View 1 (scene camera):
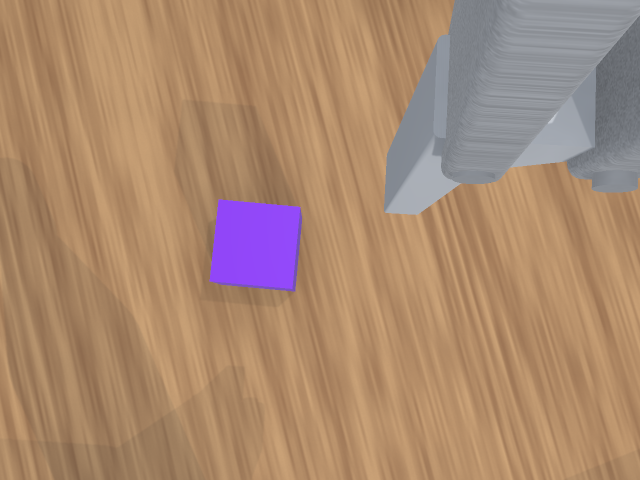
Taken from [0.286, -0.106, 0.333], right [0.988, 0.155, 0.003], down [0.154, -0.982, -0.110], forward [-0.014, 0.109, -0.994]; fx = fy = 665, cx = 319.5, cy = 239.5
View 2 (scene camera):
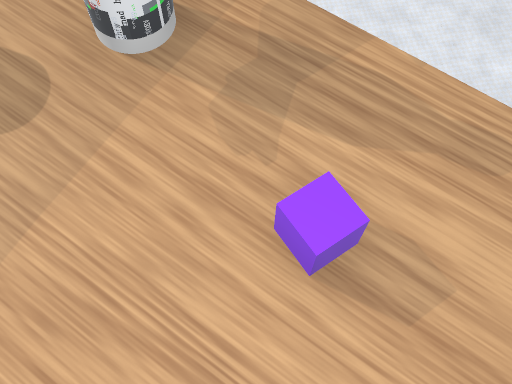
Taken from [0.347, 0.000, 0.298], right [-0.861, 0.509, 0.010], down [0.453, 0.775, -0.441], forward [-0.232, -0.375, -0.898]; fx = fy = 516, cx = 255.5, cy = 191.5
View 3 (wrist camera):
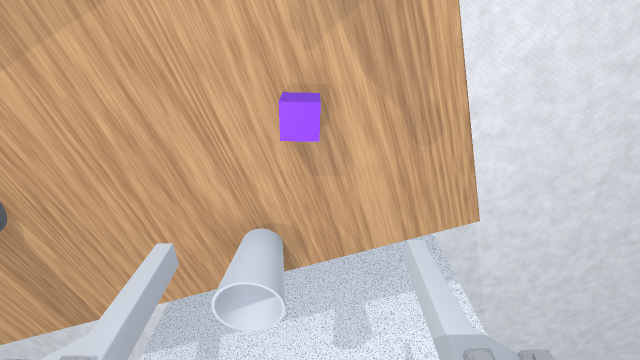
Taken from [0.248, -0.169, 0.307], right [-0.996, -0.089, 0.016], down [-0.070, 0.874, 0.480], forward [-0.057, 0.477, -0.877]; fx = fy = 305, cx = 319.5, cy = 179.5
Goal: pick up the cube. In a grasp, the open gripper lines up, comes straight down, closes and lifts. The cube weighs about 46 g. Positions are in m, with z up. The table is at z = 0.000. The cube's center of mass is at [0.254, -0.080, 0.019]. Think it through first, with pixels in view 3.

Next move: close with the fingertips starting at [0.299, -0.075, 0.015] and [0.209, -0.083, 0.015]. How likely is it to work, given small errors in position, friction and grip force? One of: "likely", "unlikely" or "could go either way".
Open fingertips: [254, 117] and [346, 116]
Their height above the table: 0.015 m
Way in: clear.
The fingers overlap it by 0.022 m from their tips.
Width at the pads: 0.036 m
Once gripped, the pads press on it head-on.
Weight: about 46 g
Center of mass: [300, 116], 0.002 m horizontally from the middle of where it's gripped
The pads can hold that.
Answer: likely
